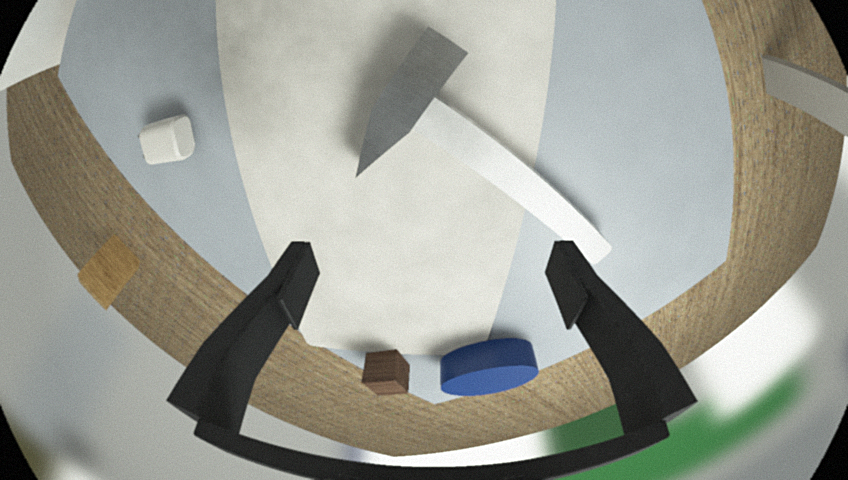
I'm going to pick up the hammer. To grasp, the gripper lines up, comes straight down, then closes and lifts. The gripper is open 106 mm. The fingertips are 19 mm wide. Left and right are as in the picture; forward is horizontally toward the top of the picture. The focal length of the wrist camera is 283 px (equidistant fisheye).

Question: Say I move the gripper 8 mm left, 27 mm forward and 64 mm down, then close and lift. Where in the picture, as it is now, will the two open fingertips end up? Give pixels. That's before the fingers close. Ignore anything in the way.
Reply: (330, 153) and (508, 150)

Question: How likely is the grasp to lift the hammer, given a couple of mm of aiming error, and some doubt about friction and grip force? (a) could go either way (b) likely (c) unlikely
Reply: c

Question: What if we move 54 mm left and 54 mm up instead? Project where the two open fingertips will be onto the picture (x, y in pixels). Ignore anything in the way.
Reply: (173, 335) and (430, 373)

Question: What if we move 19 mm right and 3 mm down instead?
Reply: (356, 255) and (581, 253)
